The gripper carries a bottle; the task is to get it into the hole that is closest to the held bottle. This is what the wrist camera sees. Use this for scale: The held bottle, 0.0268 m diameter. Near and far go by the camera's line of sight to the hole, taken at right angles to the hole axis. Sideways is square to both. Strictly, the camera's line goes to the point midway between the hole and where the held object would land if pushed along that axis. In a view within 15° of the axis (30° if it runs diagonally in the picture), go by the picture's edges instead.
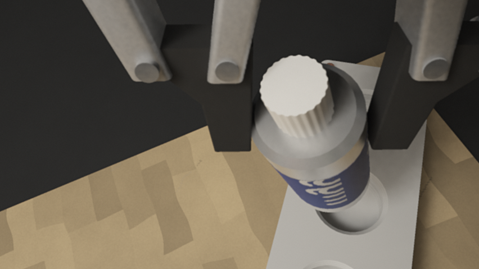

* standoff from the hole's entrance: 39.4 mm
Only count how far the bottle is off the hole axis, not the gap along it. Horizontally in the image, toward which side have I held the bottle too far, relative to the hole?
The left.
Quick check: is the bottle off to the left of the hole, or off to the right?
It's off to the left.
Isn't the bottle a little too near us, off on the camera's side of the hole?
Yes
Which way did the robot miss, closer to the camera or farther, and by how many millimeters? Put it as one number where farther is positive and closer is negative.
-8.8 mm
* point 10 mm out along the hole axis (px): (352, 190)
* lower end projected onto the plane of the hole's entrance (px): (323, 210)
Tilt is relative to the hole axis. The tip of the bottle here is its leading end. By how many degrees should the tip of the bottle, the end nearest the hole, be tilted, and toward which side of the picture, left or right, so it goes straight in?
8° to the left
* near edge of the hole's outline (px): (341, 229)
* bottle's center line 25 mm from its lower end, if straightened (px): (336, 143)
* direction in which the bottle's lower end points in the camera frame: [0.32, 0.34, 0.89]
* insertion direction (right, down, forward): [0.13, 0.47, 0.87]
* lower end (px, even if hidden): (330, 175)
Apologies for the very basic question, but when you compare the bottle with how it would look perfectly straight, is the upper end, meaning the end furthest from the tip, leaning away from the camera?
No
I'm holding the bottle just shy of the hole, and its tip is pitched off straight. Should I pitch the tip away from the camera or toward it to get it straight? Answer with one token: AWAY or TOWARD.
TOWARD
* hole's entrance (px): (349, 198)
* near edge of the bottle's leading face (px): (322, 206)
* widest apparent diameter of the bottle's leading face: 65 px
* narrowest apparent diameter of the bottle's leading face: 61 px
